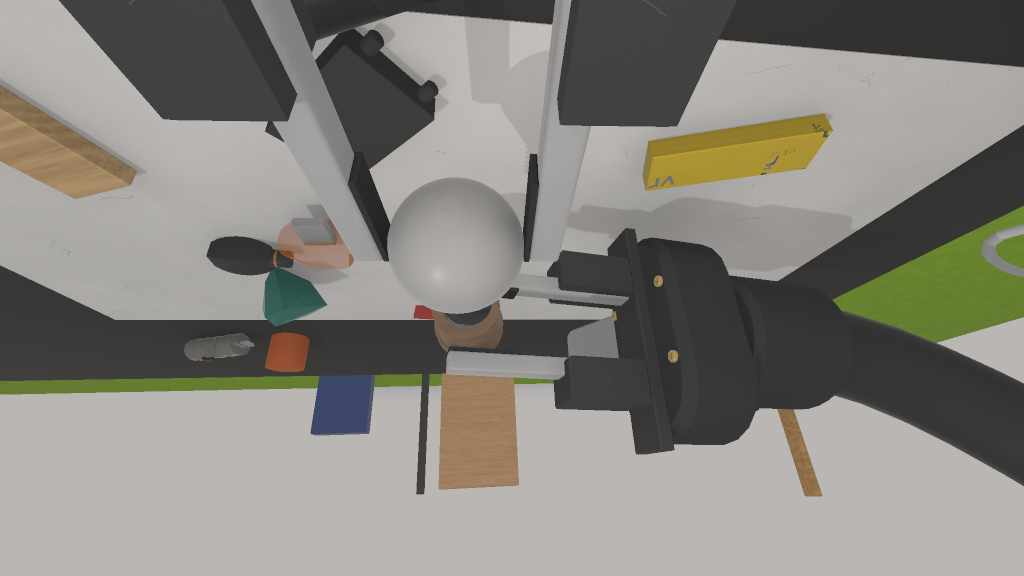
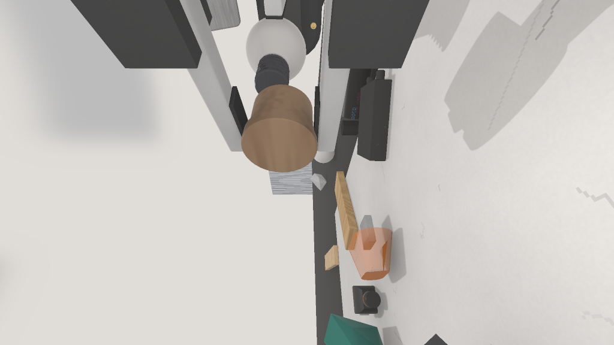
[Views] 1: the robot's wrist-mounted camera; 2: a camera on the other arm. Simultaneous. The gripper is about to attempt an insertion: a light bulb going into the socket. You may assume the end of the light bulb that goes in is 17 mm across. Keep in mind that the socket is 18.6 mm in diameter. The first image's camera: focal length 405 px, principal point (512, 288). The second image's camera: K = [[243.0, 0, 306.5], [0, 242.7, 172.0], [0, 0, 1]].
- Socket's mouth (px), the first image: (465, 305)
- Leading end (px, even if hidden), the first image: (468, 303)
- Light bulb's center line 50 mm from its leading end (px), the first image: (452, 219)
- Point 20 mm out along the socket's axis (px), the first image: (461, 282)
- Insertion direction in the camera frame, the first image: [-0.03, 0.44, 0.90]
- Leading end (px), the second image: (271, 86)
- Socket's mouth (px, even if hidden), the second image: (283, 111)
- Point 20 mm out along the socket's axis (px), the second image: (285, 86)
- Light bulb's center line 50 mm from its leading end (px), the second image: (277, 42)
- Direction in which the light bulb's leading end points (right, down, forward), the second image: [0.02, 0.77, -0.64]
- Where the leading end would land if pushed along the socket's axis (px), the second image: (267, 106)
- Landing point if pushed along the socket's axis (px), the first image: (471, 321)
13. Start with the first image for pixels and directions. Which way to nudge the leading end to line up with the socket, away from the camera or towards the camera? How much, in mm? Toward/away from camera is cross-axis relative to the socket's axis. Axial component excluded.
Away, 6.9 mm
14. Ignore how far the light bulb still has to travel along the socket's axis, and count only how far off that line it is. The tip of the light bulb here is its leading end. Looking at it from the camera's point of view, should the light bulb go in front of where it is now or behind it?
behind
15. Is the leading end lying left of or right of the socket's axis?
Right
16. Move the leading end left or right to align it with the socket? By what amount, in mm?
Left, 1.0 mm
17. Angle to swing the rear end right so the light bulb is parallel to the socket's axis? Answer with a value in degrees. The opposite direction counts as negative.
1
